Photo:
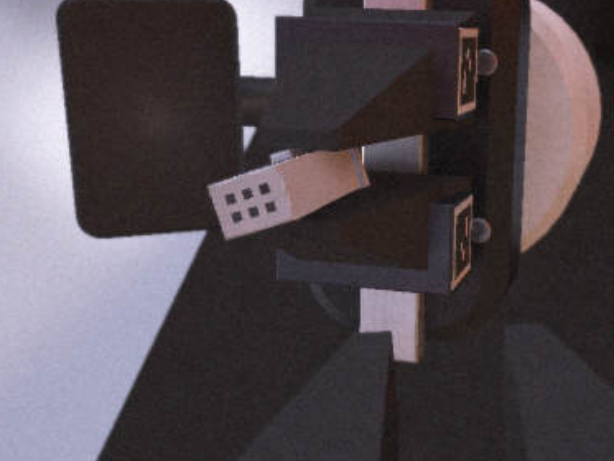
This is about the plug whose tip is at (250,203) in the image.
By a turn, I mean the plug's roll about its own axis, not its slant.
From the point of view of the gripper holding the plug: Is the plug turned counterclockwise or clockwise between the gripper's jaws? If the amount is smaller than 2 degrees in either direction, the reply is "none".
Clockwise
